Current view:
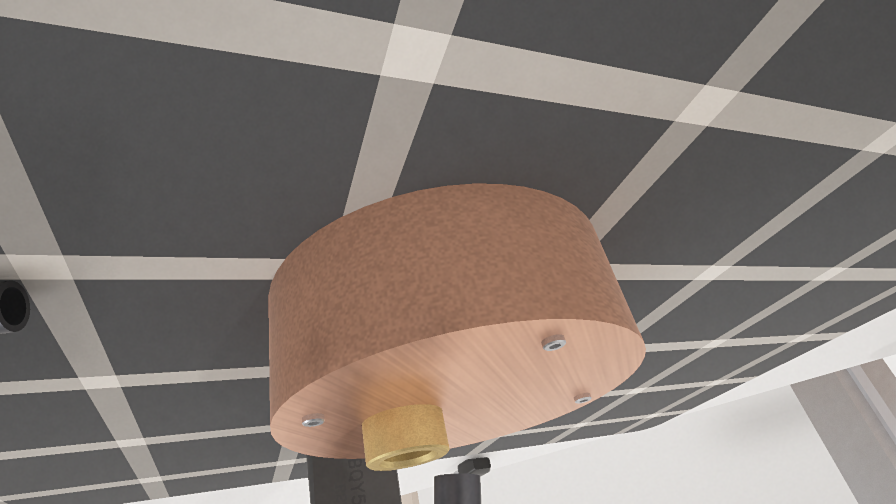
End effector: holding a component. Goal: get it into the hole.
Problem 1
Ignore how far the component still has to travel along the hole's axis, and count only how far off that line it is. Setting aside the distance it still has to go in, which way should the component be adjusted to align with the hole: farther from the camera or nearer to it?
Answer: Farther
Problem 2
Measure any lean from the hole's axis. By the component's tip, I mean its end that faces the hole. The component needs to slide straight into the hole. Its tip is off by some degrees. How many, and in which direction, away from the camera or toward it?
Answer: 2 degrees, toward the camera.
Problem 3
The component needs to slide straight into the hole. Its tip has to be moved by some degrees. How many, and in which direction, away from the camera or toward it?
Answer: 2 degrees, away from the camera.
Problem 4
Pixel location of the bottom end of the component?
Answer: x=457, y=476
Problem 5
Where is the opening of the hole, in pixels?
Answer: x=408, y=459
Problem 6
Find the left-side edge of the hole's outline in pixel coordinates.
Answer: x=383, y=464
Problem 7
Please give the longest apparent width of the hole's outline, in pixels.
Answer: 51
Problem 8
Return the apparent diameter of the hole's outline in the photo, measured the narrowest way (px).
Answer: 11
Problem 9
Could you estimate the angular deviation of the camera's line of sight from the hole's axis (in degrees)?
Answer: 79
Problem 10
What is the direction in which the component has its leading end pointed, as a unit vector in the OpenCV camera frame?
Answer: [-0.01, -0.86, 0.51]
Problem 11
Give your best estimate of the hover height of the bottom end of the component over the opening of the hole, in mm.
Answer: 6.1
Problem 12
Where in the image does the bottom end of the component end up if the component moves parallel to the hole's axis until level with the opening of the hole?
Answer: x=451, y=445
